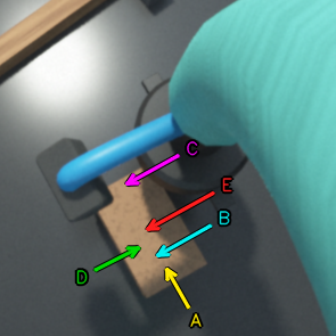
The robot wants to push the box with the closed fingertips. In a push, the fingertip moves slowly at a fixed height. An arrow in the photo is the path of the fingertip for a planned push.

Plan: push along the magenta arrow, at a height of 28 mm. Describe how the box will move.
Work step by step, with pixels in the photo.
The push goes from [177, 155] to [127, 183].
In the photo, it goes mostly left.
The center of mass is at [146, 231].
The push's line passes above the center of mass.
Pushing left, above the center of mass, turns it counterclockwise.
Answer: It slides, and turns counterclockwise by about 25° (seen from above).
